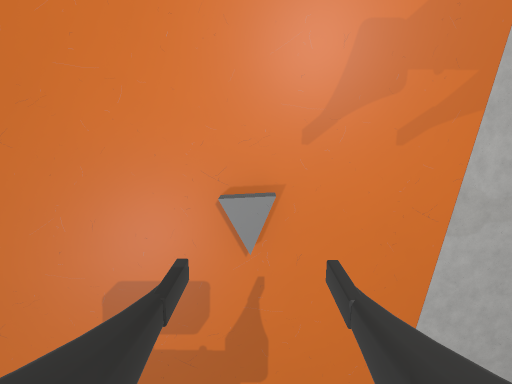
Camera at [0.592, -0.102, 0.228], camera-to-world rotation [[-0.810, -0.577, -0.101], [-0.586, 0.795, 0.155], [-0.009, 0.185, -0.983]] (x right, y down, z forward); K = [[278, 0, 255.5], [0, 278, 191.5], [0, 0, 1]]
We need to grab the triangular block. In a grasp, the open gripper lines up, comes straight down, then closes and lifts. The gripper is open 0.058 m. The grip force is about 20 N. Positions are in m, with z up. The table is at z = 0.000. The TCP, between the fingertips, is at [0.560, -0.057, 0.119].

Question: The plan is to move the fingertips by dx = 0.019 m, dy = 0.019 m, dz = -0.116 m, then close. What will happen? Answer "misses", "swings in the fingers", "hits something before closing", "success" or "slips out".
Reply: hits something before closing

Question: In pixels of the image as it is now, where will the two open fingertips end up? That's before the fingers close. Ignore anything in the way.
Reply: [191, 210] and [260, 211]

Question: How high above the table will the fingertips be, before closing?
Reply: 0.003 m
